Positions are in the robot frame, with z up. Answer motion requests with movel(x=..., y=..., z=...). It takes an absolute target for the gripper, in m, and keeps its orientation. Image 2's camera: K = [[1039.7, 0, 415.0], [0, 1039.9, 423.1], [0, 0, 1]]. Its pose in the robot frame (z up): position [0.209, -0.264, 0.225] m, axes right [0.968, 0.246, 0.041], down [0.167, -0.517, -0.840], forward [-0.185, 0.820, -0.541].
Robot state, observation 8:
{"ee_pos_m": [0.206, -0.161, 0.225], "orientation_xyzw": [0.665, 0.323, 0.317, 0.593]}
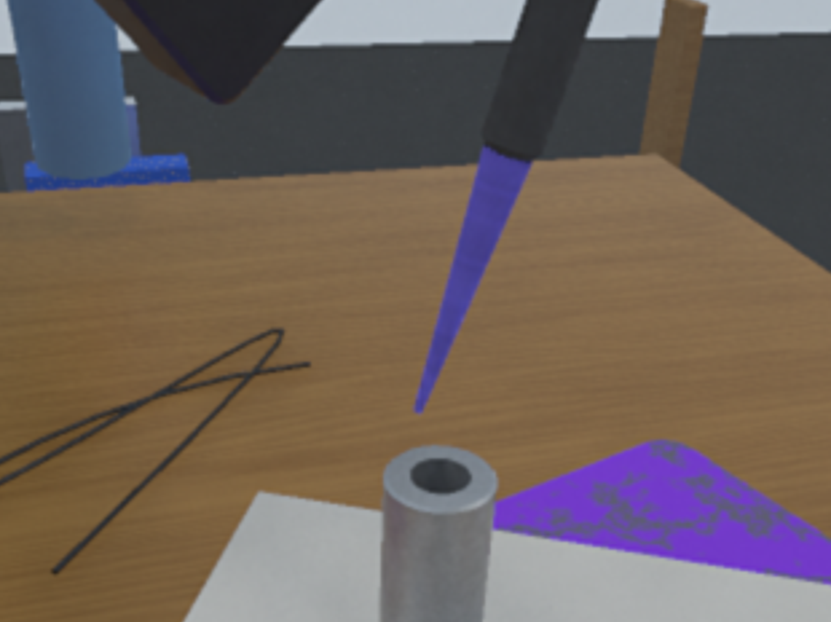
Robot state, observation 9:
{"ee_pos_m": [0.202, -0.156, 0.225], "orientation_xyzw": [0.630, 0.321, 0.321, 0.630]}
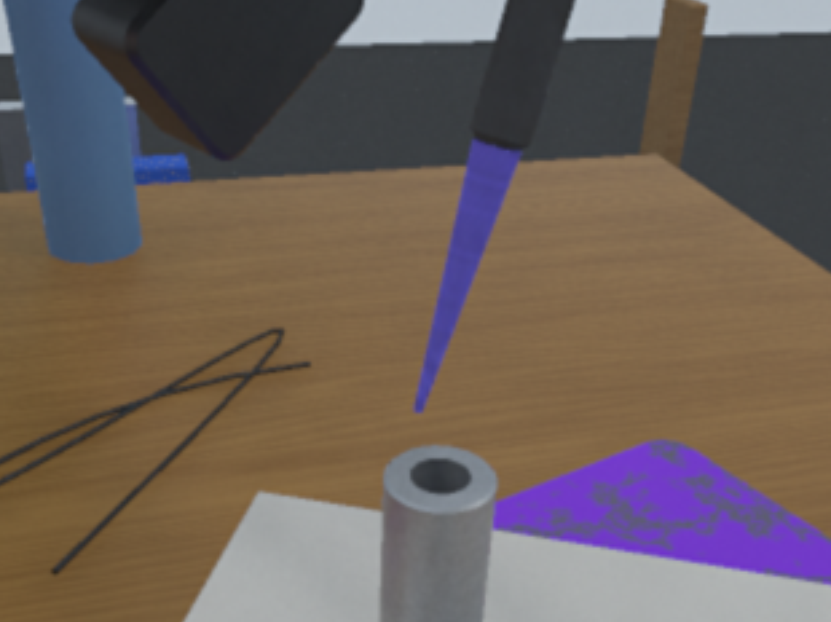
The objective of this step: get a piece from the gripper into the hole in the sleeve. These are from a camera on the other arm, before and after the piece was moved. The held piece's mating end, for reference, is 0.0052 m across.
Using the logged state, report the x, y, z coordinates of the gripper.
[0.202, -0.156, 0.225]
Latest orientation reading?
[0.630, 0.321, 0.321, 0.630]
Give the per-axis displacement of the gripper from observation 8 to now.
[-0.004, 0.005, 0.000]
